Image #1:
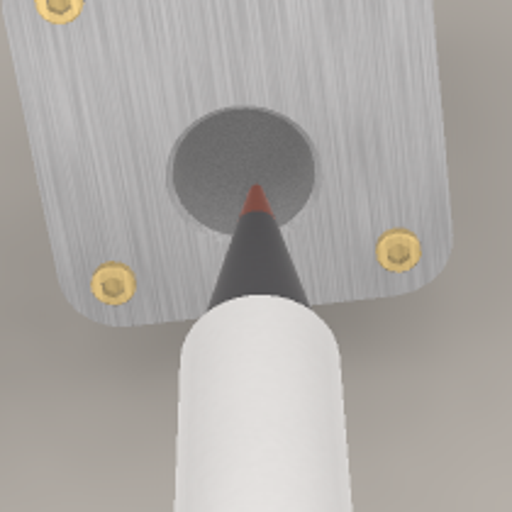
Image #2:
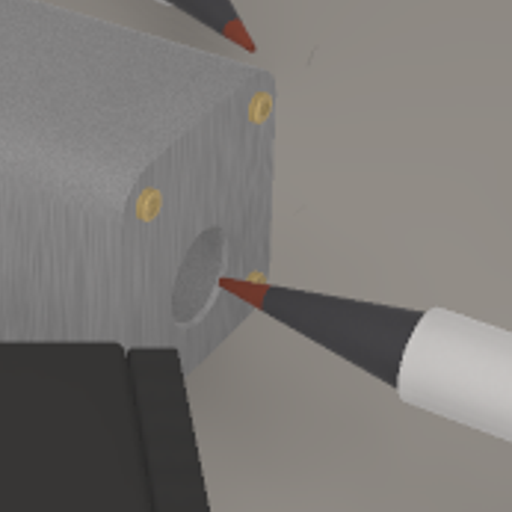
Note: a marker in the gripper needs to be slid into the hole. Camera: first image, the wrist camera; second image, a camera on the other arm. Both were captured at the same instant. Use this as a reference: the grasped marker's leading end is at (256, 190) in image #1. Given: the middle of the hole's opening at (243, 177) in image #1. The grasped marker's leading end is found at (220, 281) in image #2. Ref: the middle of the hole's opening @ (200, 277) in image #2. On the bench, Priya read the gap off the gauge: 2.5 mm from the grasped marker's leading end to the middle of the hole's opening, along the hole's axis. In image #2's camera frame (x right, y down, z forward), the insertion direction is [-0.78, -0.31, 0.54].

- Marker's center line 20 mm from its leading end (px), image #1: (258, 297)
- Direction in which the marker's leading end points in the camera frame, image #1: [0.00, -0.55, 0.84]
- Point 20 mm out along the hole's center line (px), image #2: (328, 324)
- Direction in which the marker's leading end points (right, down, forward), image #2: [-0.78, -0.31, 0.54]
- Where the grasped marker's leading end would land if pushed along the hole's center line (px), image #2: (204, 275)
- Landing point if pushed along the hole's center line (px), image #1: (255, 178)
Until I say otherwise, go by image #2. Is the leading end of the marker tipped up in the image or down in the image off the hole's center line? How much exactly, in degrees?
0°
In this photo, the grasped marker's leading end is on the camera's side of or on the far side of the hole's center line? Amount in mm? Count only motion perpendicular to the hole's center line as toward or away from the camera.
1.1 mm to the far side
